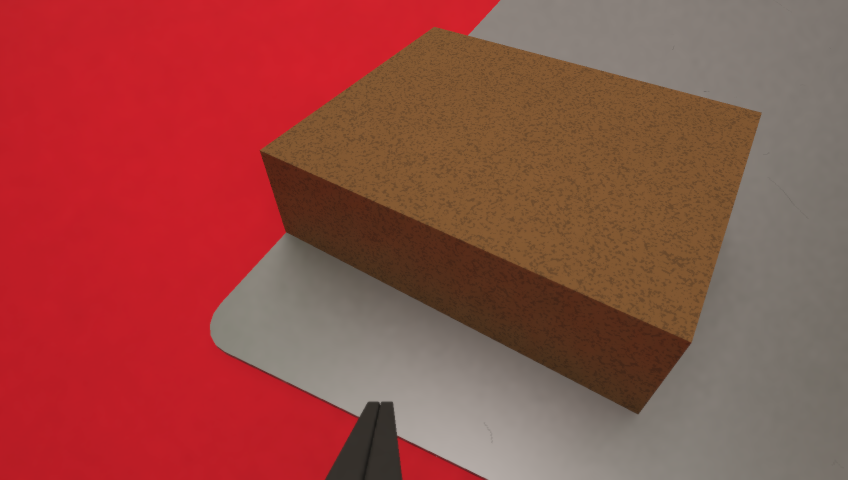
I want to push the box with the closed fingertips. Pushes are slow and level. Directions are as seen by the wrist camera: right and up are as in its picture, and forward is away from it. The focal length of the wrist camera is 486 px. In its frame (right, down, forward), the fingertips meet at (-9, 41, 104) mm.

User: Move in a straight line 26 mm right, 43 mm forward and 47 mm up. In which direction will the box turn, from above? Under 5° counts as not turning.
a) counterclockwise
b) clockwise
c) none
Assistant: c
